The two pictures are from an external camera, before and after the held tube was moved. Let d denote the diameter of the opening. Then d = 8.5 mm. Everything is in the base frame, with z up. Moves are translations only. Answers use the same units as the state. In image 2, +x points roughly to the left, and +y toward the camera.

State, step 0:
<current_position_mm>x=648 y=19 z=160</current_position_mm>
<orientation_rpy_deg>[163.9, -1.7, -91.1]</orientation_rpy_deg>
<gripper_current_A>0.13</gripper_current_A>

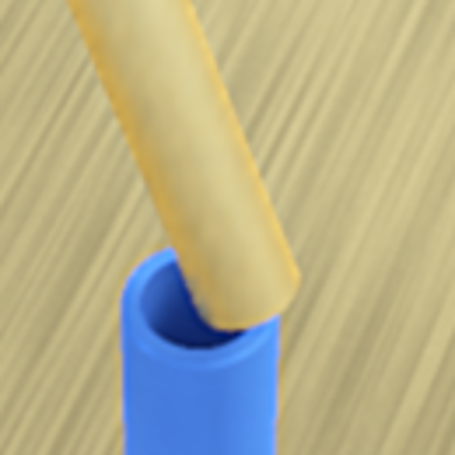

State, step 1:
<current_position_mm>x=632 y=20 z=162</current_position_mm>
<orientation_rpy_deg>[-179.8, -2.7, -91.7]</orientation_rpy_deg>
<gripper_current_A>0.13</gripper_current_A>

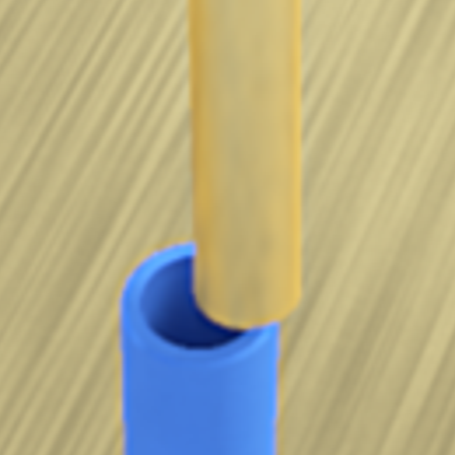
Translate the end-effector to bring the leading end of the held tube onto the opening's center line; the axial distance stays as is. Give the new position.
x=635 y=18 z=162
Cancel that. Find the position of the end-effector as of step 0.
x=648 y=19 z=160
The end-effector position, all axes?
x=632 y=20 z=162
